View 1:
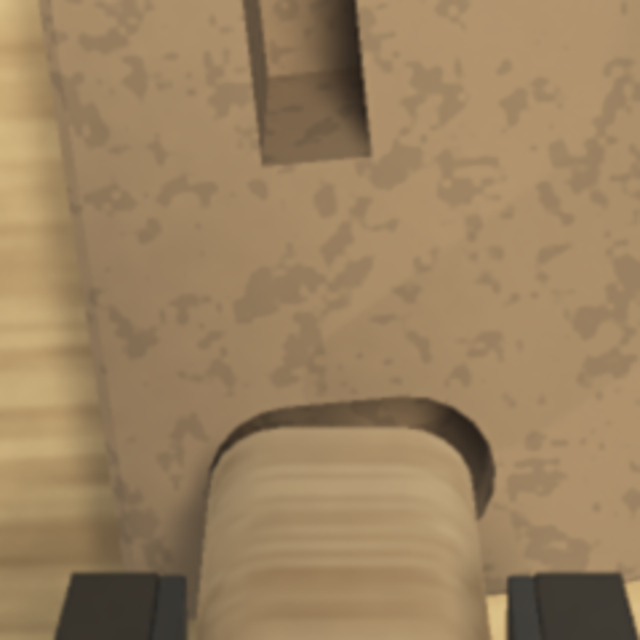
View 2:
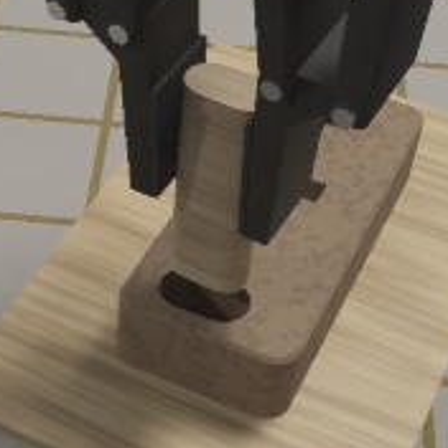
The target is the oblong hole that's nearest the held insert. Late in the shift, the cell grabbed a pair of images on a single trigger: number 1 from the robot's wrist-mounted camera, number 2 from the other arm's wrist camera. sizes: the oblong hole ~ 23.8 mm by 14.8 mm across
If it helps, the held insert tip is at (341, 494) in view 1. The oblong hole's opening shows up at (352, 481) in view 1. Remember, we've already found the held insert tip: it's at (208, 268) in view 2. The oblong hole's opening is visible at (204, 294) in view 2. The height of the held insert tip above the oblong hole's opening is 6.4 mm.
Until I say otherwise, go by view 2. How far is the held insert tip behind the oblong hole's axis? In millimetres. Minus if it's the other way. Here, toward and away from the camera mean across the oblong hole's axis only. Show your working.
View 2: tip at (208, 268), oblong hole at (204, 294)
View 1: tip at (341, 494), oblong hole at (352, 481)
Let g be the gap along the axis, d the offset away from view 2's camera, and s the offset to the right in view 2
s ≈ 0.2 mm
In view 2 it looks 6.5 mm out along the axis: 0.7 g + 0.72 d = 6.5
In view 1 it looks 1.0 mm out along the axis: 0.52 g - 0.78 d - 0.34 s = 1.0
Solving: g = 6.3 mm, d = 2.9 mm
Final answer: 2.9

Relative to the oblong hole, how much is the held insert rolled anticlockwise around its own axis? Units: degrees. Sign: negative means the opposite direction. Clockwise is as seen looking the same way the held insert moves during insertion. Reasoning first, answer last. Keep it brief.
Across its tip, its midline runs from (173, 252) to (245, 285)
Matched to the oblong hole, that would run from (171, 254) to (247, 282)
So it's rolled about 6° clockwise
Final answer: -6

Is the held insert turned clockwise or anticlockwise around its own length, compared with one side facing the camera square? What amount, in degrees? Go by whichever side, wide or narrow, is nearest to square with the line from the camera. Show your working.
Across its tip, its midline runs from (173, 252) to (245, 285)
Square to the camera, that would run from (167, 263) to (250, 273)
So it's rolled about 25° clockwise
Final answer: clockwise, 25°
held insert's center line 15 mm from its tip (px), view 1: (342, 607)
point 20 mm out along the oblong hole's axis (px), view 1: (355, 627)
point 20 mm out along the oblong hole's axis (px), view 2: (211, 236)
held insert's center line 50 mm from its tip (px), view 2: (228, 106)
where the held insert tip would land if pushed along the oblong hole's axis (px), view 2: (206, 286)
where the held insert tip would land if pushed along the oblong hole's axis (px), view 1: (340, 452)
